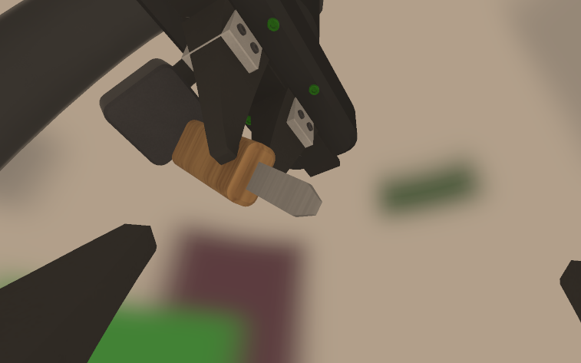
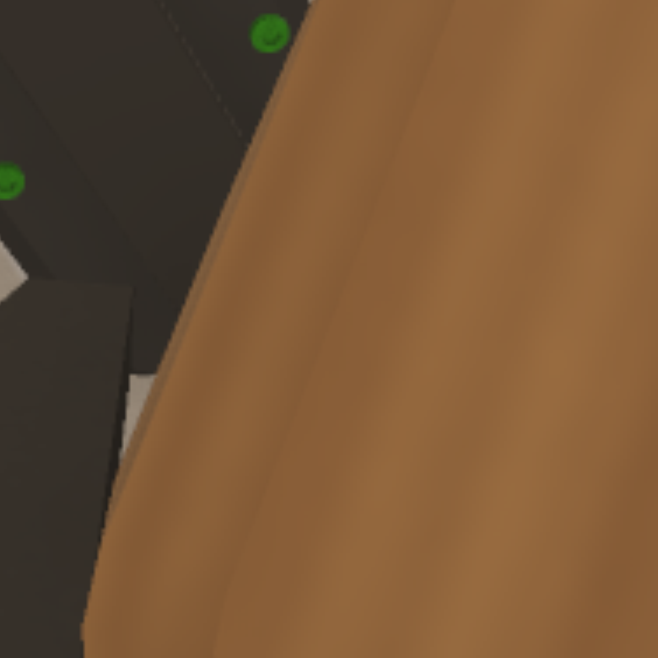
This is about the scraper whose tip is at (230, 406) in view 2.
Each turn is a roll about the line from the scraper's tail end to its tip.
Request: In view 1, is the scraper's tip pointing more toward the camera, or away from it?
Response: toward
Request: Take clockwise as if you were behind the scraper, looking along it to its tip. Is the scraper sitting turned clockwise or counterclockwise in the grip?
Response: clockwise
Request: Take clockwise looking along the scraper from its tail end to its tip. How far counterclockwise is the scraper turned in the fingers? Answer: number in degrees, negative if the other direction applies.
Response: -17
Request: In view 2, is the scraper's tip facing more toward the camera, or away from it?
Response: away
